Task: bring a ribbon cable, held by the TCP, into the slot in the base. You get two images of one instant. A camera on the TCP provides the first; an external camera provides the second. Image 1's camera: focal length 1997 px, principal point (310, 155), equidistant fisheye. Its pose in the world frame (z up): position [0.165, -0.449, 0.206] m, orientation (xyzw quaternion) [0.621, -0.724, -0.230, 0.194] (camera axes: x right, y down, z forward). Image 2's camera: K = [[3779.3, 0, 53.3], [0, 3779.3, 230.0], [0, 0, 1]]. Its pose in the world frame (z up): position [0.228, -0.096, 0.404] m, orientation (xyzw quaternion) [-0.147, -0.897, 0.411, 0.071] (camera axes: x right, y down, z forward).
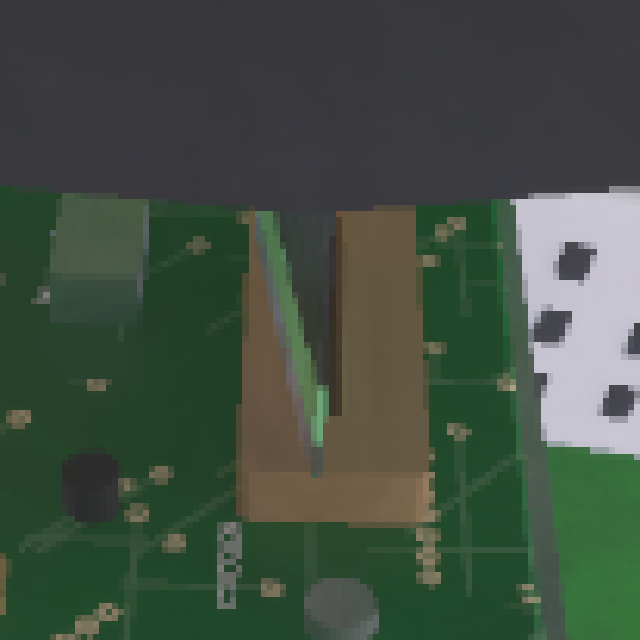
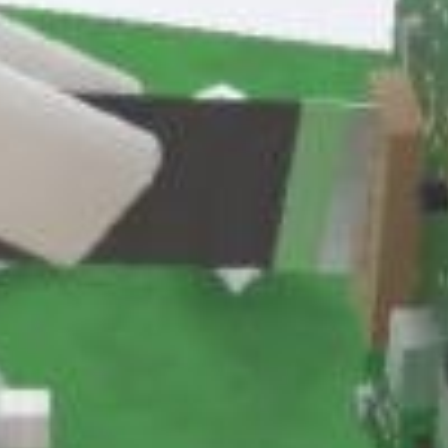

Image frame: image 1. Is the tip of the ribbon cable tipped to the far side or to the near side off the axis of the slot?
far side
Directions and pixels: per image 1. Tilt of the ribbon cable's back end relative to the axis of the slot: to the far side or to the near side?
near side
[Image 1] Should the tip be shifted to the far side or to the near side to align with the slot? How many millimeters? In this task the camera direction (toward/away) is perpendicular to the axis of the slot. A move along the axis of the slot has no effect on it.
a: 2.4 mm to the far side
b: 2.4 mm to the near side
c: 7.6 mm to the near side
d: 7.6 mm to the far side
d
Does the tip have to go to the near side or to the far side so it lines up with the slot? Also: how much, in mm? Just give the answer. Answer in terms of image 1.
7.6 mm to the far side
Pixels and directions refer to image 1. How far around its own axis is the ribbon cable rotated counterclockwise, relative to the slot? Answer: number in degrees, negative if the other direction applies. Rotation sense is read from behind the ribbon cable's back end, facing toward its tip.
11
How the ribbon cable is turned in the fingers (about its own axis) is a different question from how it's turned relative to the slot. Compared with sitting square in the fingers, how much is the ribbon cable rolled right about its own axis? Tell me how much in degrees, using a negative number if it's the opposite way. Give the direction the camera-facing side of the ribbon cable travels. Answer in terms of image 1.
11
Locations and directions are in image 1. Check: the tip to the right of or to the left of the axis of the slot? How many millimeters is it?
3.5 mm left
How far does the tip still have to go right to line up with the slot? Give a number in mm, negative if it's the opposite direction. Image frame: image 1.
3.5
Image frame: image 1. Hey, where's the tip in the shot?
(285, 349)
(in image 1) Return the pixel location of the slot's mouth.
(333, 307)
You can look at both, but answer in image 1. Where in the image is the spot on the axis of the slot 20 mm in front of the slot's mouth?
(343, 94)
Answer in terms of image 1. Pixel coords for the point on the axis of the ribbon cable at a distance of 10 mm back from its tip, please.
(289, 258)
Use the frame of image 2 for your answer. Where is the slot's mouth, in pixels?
(368, 214)
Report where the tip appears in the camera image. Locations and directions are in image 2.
(362, 189)
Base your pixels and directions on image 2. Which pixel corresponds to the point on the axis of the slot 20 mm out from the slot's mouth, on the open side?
(217, 227)
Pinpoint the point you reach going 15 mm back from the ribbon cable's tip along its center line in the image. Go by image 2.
(249, 185)
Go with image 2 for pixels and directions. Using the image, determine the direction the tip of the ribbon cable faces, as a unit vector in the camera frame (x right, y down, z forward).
[0.98, 0.03, 0.21]
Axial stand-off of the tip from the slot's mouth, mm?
2.0 mm
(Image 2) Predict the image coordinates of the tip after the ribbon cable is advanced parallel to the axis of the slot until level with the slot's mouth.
(378, 187)
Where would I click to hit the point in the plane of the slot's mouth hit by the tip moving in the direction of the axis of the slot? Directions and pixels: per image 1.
(285, 369)
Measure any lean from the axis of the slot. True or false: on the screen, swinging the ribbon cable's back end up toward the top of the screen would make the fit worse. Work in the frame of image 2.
True
